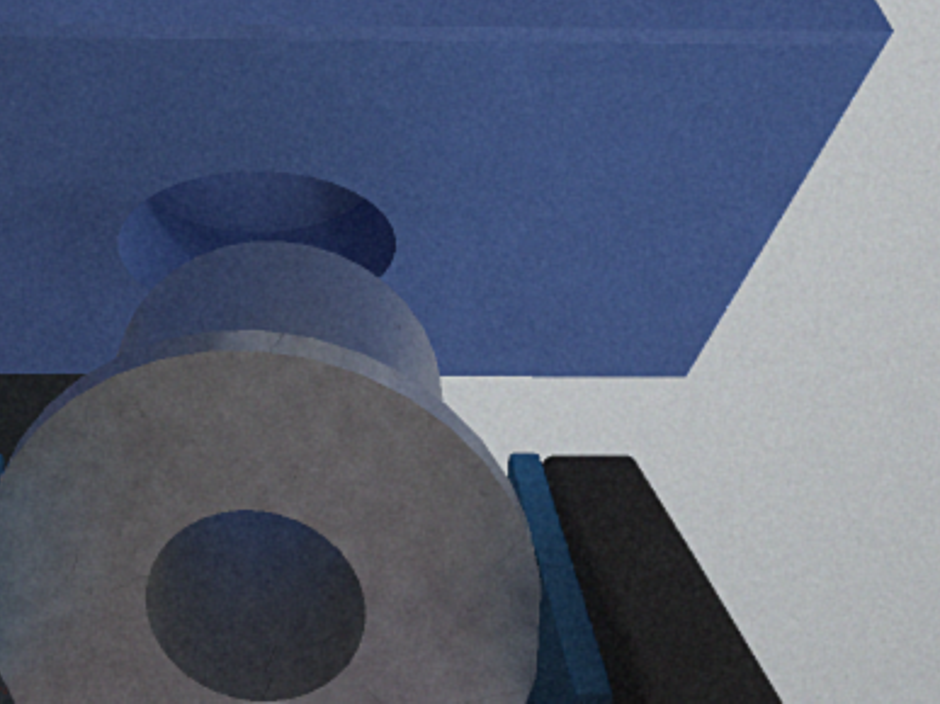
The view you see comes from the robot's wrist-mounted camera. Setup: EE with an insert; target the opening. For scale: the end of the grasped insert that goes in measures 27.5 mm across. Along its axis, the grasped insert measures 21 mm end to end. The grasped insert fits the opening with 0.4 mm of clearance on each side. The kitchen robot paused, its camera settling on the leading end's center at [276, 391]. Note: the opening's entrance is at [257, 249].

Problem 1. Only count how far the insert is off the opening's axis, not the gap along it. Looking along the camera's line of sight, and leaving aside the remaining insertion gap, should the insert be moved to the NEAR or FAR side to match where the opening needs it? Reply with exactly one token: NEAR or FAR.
FAR
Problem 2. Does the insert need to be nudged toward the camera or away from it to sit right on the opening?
Away from it
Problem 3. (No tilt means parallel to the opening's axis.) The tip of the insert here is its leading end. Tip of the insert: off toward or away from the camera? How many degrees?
Away, 30°
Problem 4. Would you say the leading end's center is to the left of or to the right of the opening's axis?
right
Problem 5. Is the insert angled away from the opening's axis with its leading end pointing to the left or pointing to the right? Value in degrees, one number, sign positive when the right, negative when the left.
5
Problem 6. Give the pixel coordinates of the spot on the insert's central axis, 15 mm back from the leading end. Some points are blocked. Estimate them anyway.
[261, 538]
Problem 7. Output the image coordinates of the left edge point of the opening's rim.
[118, 249]
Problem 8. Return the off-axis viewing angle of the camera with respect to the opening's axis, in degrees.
61
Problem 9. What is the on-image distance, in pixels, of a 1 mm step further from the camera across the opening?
5.1
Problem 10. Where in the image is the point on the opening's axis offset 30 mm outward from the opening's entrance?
[254, 601]
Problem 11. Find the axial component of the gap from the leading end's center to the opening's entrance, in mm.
17
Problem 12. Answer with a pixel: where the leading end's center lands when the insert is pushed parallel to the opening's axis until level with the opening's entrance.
[275, 203]
